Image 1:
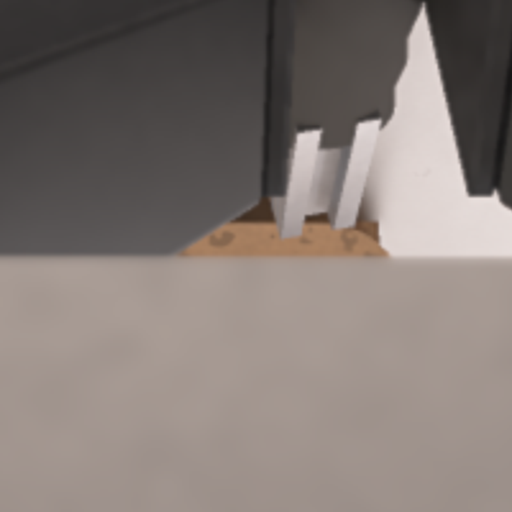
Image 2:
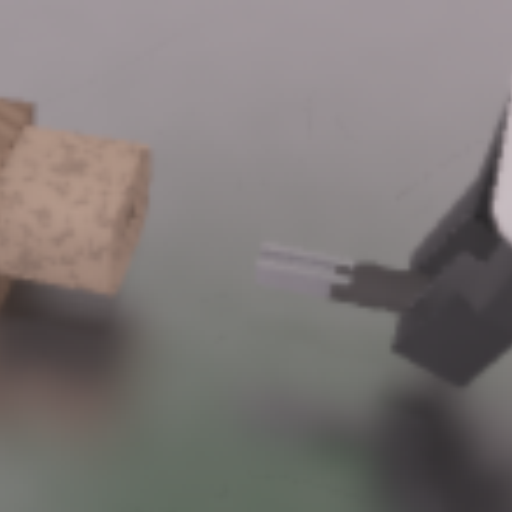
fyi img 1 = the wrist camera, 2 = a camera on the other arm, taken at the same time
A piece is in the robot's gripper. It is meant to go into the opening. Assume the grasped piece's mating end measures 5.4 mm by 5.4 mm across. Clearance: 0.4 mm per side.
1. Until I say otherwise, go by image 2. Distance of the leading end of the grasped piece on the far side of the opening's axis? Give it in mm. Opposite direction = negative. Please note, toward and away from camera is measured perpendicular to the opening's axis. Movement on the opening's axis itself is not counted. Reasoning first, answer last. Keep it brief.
Image 2: tip at (258,262), opening at (132,211)
Image 1: tip at (308,200), opening at (235,351)
Let g be the gap along the axis, d the offset away from image 2's camera, and s the offset downward in image 2
s ≈ 5.2 mm
In image 2 it looks 24.1 mm out along the axis: 0.98 g + 0.18 d = 24.1
In image 1 it looks 4.3 mm across the axis (right is positive): -0.83 d + 0.56 s = 4.3
Solving: g = 24.9 mm, d = -1.7 mm
So: -1.7
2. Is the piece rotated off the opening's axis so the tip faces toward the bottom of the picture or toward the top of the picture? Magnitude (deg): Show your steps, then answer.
Tip at (258,262)
20 mm back along its center line: (370,285)
If it were straight, that would be at (371,282)
The difference has a component of 2.9 px toward the bottom of the picture
At about 5.63 px/mm, that's 2.9 / 5.63 = 0.5 mm
Its rear end leans asin(0.5 / 20) = 1° that way, so its tip points toward the top of the picture
So: 1° up
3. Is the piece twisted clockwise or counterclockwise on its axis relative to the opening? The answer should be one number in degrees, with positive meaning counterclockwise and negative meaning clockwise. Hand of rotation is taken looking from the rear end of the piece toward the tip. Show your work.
Across its tip, its midline runs from (255,274) to (262,251)
Matched to the opening, that would run from (255,272) to (262,253)
So it's rolled about 11° counterclockwise
So: +11
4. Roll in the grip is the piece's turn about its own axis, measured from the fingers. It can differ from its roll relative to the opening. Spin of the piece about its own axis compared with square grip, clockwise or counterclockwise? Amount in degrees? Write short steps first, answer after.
Across its tip, its midline runs from (255,274) to (262,251)
Square in the fingers, that would run from (255,272) to (262,253)
So it's rolled about 11° counterclockwise
So: 11° counterclockwise
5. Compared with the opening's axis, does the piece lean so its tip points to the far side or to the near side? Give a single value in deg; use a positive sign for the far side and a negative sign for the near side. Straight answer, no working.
0
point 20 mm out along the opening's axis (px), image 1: (243,263)
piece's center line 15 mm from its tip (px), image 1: (327,100)
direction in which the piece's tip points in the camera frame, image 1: [-0.01, 0.55, 0.84]
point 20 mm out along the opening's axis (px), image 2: (239,230)
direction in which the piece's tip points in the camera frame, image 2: [-0.93, -0.22, 0.31]
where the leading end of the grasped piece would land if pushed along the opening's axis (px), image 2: (126,239)
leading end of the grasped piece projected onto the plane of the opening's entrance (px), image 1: (287,318)
